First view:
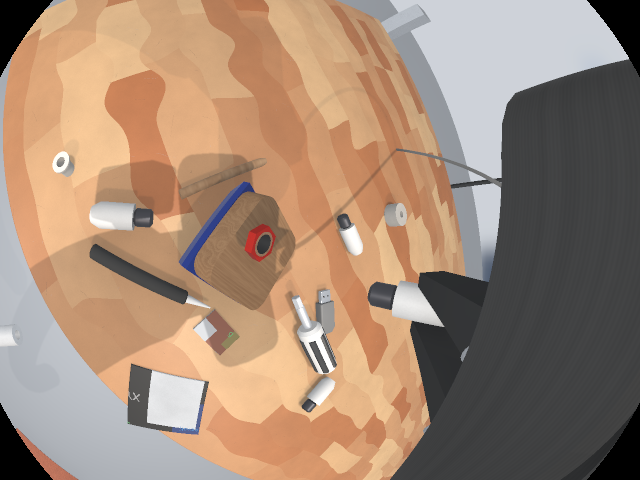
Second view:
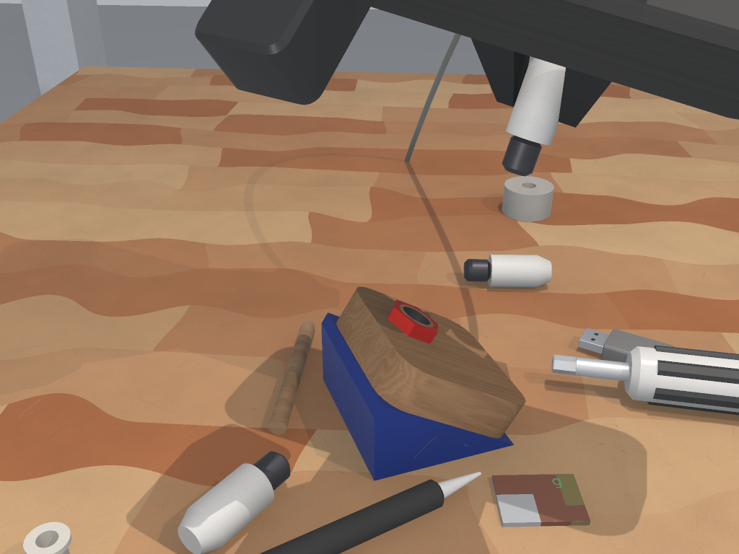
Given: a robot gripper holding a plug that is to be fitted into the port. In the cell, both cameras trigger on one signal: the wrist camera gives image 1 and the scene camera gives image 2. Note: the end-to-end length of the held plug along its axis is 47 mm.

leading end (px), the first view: (370, 292)
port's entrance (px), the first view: (264, 244)
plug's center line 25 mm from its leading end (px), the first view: (419, 302)
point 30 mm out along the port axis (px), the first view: (304, 260)
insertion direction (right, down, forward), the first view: [-0.87, -0.30, 0.40]
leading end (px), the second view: (515, 172)
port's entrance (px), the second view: (416, 315)
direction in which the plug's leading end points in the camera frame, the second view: [-0.28, 0.91, 0.31]
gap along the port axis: 70.6 mm
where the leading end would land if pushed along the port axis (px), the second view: (421, 320)
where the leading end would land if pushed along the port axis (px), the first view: (262, 249)
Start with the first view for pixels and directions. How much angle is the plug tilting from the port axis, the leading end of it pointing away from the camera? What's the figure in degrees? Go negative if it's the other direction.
10.9
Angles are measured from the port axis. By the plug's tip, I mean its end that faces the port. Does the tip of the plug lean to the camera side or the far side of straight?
It leans to the far side, by 10.9°.
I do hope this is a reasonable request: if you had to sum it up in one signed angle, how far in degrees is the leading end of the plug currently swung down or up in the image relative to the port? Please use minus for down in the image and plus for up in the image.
-7.8°
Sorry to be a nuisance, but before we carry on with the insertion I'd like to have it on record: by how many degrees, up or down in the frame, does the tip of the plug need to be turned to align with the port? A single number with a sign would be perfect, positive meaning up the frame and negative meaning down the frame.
+7.8°
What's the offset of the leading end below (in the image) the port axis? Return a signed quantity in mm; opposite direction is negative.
3.2
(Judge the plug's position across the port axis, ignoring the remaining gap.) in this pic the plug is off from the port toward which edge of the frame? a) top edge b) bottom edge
b
